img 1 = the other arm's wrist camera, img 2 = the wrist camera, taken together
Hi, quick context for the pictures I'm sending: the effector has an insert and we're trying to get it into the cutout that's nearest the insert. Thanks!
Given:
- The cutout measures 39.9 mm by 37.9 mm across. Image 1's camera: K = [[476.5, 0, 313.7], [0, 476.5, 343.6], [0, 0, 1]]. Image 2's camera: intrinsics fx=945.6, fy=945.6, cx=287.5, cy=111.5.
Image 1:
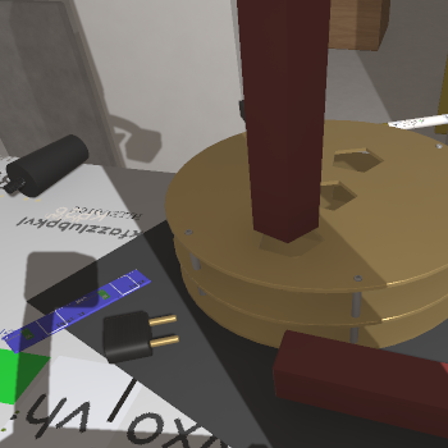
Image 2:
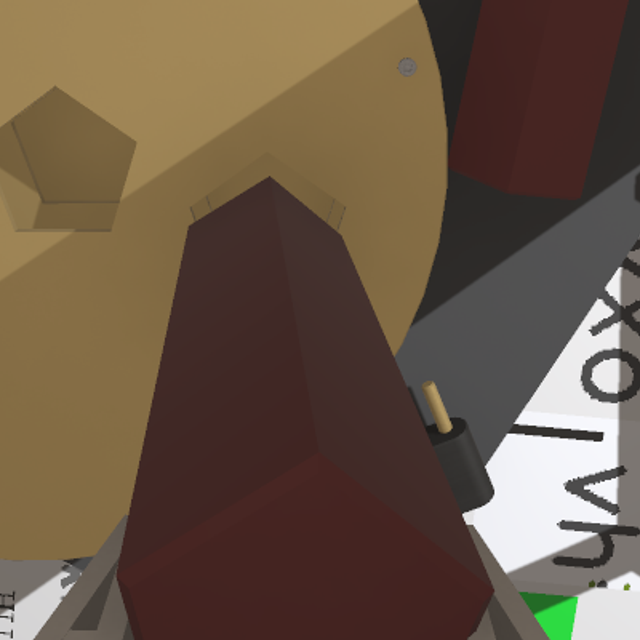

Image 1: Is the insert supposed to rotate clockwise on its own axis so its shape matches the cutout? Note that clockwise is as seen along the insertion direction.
No
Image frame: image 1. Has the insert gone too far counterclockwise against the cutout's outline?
No
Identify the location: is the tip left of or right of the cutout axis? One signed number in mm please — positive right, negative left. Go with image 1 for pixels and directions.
-2.5
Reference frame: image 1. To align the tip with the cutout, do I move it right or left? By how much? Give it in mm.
Right, 2.5 mm
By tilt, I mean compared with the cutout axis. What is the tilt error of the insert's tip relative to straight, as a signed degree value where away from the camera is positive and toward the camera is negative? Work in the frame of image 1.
+4°
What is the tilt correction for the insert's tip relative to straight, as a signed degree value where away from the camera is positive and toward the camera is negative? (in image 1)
-4°
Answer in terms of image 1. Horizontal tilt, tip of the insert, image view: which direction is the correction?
Right
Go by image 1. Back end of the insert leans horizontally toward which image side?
Right
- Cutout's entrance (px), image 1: [290, 238]
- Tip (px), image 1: [285, 223]
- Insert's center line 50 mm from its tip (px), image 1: [284, 141]
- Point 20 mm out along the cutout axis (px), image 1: [288, 208]
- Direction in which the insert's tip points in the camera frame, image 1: [-0.04, 0.63, 0.77]
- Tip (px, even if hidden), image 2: [263, 253]
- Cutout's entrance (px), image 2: [268, 231]
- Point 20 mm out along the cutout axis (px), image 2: [265, 257]
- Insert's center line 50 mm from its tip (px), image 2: [270, 323]
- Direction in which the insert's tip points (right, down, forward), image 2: [-0.05, -0.12, 0.99]
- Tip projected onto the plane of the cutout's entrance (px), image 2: [264, 241]
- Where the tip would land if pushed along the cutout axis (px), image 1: [286, 236]
